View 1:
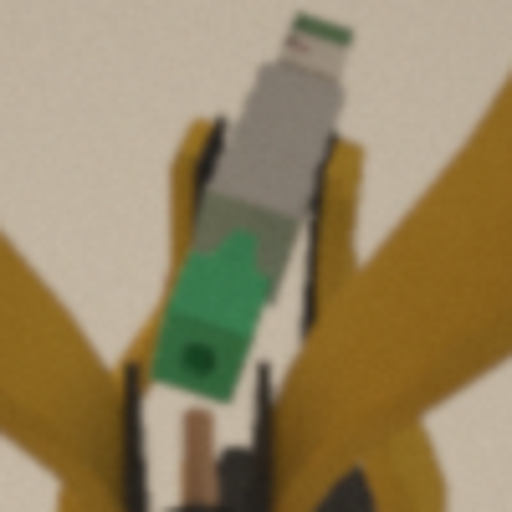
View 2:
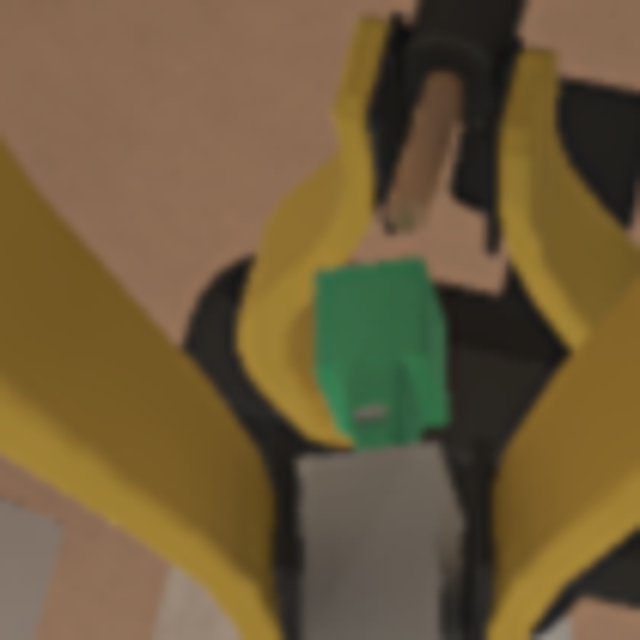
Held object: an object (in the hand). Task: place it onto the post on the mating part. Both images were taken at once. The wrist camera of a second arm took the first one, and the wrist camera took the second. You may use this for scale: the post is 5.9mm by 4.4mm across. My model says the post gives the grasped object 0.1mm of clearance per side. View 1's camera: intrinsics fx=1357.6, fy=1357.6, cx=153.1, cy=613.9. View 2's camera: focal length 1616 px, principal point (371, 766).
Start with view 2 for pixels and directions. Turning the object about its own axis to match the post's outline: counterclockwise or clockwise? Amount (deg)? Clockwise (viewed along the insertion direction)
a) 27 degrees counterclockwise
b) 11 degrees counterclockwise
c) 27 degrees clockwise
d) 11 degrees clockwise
d
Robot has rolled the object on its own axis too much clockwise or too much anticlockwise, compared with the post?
anticlockwise
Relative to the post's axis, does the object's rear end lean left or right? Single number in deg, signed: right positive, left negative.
15
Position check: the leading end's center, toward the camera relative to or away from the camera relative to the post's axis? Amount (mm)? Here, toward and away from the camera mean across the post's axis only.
0.0 mm
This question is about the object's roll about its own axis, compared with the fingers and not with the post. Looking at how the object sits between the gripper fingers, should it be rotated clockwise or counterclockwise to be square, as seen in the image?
Clockwise
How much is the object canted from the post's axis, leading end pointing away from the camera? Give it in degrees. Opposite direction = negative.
4
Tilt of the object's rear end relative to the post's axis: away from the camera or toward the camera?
toward
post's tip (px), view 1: (198, 417)
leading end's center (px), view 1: (197, 360)
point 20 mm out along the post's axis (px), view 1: (197, 309)
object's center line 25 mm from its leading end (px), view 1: (244, 242)
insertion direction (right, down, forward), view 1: [-0.02, 0.81, -0.58]
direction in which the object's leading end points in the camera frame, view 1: [-0.28, 0.77, -0.57]
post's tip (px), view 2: (404, 222)
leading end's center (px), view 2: (380, 299)
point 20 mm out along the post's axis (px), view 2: (357, 376)
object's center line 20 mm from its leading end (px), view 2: (382, 462)
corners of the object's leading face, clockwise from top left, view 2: (311, 268), (424, 252), (445, 329), (340, 343)
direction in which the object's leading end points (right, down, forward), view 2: [-0.01, -0.94, 0.35]
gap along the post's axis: 10.2 mm
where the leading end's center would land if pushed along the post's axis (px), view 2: (404, 222)
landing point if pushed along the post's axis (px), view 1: (198, 417)
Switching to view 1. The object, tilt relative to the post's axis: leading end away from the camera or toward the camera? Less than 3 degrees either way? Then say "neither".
neither
